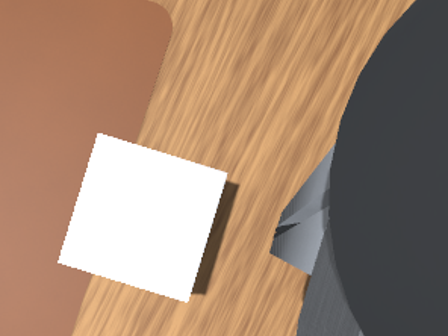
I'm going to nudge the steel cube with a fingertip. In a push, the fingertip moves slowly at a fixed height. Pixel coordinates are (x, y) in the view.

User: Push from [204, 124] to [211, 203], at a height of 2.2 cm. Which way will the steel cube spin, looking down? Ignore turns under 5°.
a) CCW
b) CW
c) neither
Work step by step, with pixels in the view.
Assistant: In the view, it goes mostly down.
The center of mass is at [139, 221].
The push's line passes right of the center of mass.
Pushing down, right of the center of mass, turns it clockwise.
Answer: b
